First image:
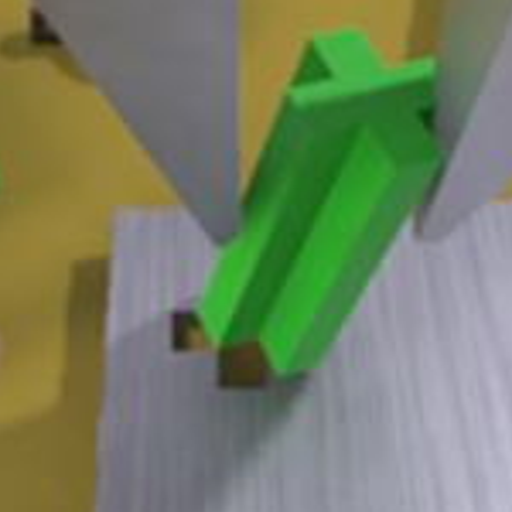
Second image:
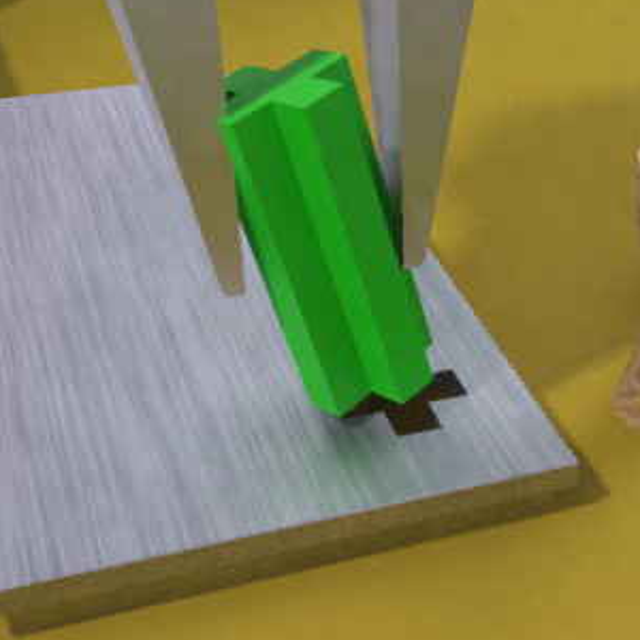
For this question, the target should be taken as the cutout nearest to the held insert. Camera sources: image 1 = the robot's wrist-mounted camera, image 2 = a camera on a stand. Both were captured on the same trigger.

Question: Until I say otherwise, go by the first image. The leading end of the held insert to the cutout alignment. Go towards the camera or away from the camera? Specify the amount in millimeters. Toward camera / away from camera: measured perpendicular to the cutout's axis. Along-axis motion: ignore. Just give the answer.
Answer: Away, 0.2 mm
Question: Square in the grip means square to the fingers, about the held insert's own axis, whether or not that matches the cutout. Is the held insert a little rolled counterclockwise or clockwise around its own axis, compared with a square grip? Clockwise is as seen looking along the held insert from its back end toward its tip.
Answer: Counterclockwise
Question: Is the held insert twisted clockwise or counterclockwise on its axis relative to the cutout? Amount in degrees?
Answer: Counterclockwise, 26 deg
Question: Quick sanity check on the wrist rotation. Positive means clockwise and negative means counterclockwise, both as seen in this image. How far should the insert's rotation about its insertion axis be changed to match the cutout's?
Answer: 26°
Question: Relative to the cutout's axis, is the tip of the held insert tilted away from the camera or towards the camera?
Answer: Away
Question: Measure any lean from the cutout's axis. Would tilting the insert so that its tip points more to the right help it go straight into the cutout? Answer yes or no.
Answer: yes
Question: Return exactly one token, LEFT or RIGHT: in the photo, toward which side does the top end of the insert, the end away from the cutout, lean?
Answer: RIGHT
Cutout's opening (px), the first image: x=241, y=329
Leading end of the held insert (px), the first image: x=268, y=311
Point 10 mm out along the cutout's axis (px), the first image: x=240, y=292
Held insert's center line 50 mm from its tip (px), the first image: x=366, y=113
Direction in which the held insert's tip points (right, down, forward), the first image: [-0.22, 0.59, 0.78]
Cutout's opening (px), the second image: x=398, y=393
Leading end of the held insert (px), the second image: x=373, y=373
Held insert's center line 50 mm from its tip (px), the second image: x=282, y=108
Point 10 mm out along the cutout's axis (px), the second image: x=398, y=346
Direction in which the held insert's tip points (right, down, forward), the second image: [0.21, 0.75, 0.63]
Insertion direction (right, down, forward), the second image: [-0.05, 0.77, 0.63]
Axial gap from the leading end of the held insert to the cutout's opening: 5.2 mm
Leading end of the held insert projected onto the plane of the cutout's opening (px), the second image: x=373, y=397
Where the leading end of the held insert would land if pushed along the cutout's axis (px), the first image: x=268, y=330
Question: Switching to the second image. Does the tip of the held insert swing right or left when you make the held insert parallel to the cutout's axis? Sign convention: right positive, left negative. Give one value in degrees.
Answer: -15
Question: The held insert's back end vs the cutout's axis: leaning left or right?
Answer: Left
